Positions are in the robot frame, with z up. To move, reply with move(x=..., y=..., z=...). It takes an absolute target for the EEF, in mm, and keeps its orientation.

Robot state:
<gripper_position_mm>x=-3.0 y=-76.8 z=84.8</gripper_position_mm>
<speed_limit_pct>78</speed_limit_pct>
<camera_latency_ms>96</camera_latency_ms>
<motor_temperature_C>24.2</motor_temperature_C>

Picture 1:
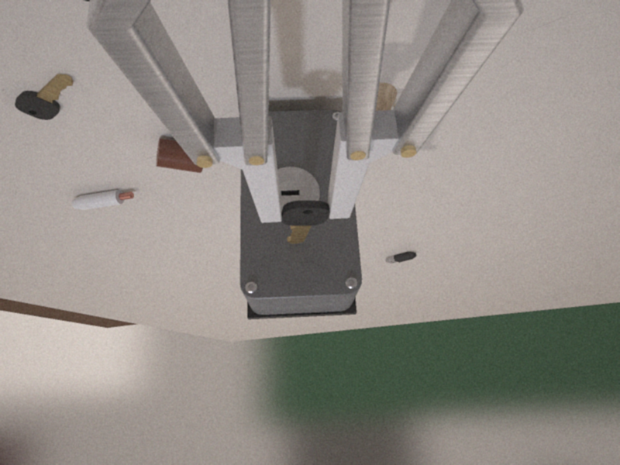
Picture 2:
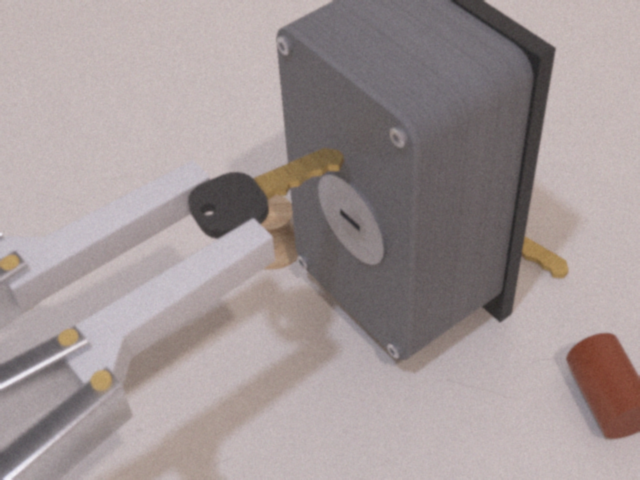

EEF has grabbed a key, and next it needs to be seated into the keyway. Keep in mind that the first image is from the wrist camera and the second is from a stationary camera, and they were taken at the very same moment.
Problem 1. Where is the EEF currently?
x=-3.0 y=-76.8 z=84.8
